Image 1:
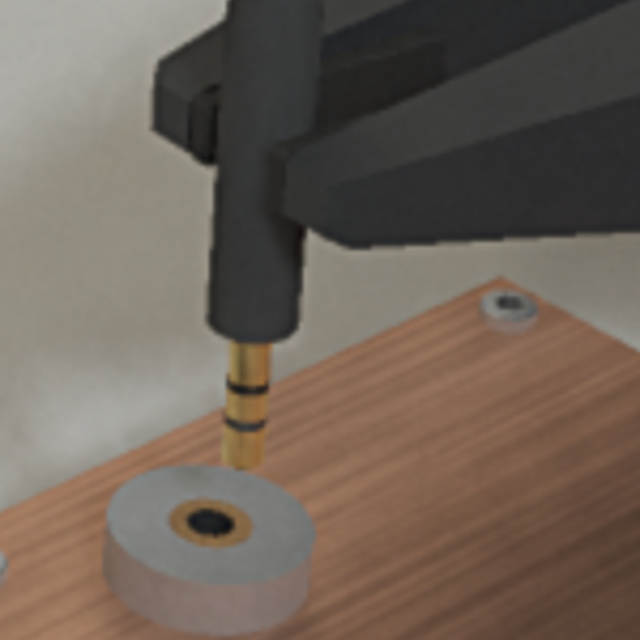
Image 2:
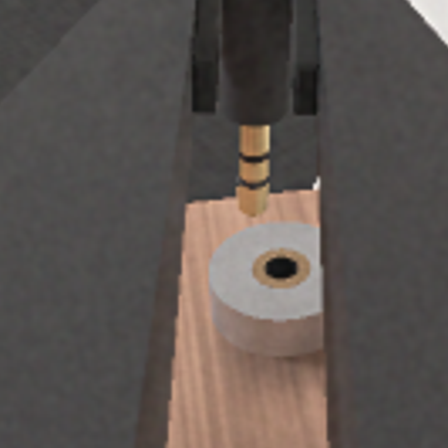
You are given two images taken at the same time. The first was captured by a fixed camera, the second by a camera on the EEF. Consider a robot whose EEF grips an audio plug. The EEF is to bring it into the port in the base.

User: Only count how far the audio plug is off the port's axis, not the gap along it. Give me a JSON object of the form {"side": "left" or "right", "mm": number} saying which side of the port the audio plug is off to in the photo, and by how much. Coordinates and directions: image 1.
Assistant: {"side": "right", "mm": 2.0}
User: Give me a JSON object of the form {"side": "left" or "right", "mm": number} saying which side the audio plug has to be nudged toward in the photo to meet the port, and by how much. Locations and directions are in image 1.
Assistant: {"side": "left", "mm": 2.0}
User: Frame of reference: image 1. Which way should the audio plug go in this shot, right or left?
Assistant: It should go left.
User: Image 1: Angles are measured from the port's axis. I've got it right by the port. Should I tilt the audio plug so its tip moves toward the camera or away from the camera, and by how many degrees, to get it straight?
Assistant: Tip away from the camera, 1.8°
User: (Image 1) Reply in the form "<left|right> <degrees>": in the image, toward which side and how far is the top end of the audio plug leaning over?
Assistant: left 2.6
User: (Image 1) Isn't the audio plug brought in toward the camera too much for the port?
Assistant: Yes
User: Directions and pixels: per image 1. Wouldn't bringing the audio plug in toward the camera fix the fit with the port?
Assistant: No
